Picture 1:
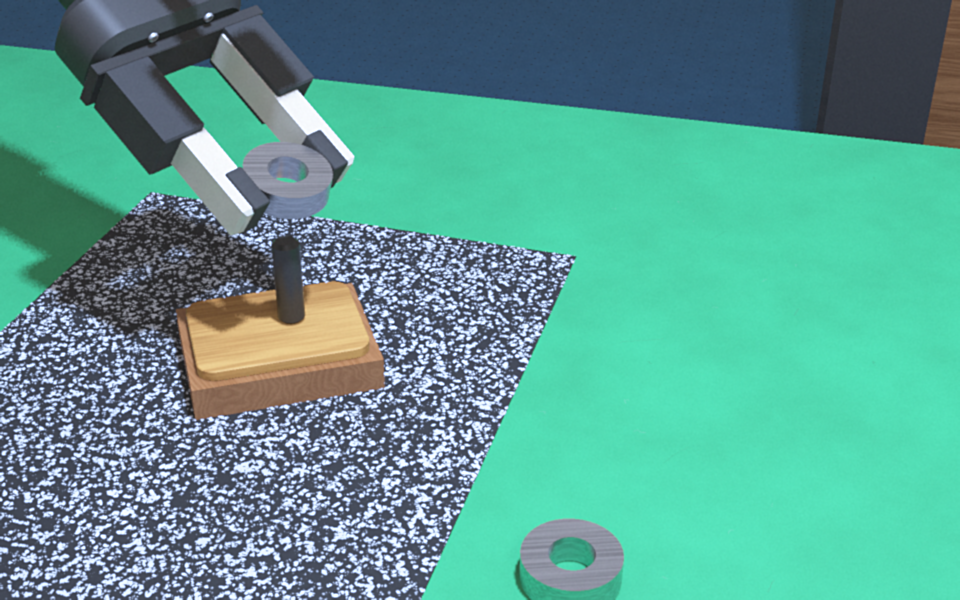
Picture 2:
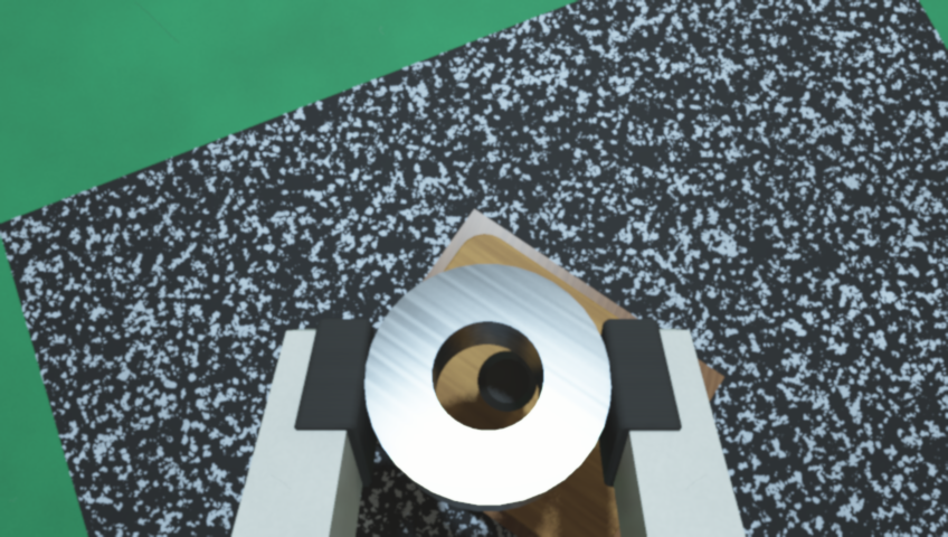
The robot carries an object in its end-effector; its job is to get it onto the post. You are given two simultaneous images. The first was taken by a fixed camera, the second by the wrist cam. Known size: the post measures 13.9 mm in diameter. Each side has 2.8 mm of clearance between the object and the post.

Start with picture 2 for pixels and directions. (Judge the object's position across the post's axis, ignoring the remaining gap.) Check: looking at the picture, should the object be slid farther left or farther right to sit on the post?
Farther right
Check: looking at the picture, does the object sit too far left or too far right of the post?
Too far left
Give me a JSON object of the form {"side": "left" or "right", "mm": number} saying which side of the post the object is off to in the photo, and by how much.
{"side": "left", "mm": 4.6}
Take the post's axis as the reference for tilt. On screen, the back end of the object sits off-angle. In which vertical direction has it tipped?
Up
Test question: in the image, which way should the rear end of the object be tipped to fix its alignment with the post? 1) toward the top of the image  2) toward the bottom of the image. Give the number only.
2
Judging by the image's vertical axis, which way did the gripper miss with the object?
Down
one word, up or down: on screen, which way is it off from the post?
down
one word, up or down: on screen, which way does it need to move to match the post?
up
